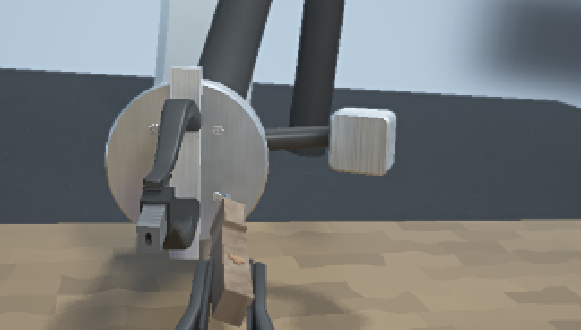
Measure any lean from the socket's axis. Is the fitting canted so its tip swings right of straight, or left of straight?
Left
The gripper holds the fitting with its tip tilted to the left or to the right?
The tip is tilted to the left.
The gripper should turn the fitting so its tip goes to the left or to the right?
So the tip goes to the right.
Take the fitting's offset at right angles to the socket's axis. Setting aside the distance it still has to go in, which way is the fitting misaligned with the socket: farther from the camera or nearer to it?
Nearer
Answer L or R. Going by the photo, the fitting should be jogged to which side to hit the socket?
L
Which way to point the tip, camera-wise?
Toward the camera.
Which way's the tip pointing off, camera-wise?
Away from the camera.
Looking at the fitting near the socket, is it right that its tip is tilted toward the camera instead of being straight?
No
